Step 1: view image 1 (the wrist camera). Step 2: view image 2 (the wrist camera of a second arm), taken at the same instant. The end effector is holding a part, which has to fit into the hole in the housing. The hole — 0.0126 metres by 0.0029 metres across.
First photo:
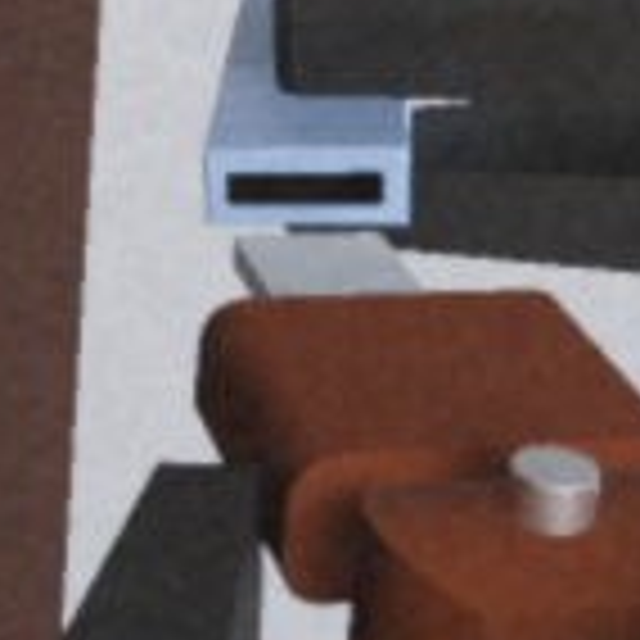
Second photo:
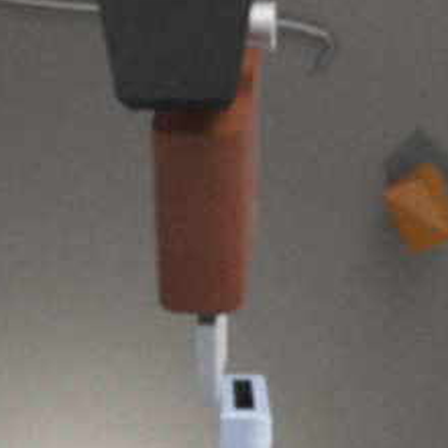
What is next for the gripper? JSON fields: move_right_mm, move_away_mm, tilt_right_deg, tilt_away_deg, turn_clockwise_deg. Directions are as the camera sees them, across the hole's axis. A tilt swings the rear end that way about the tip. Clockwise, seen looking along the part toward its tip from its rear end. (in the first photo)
{"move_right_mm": -0.6, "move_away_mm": -4.0, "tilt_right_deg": -19, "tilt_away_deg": 2, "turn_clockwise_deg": -7}

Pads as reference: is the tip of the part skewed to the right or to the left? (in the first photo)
Left
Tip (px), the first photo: (304, 246)
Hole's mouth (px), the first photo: (305, 188)
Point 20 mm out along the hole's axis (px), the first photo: (290, 297)
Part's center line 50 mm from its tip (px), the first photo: (542, 586)
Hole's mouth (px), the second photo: (243, 393)
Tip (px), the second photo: (213, 378)
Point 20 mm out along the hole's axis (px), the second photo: (244, 247)
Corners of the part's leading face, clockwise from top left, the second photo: (210, 352), (225, 353), (216, 406), (199, 405)
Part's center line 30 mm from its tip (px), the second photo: (210, 180)
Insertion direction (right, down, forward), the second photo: [0.00, 0.99, 0.16]
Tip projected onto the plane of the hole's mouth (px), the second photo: (213, 393)
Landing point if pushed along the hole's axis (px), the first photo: (306, 236)

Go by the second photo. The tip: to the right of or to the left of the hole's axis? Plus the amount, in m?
Left, 0.0040 m

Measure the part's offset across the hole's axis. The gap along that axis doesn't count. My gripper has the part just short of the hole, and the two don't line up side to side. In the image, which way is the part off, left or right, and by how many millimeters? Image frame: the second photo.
Left, 4.0 mm
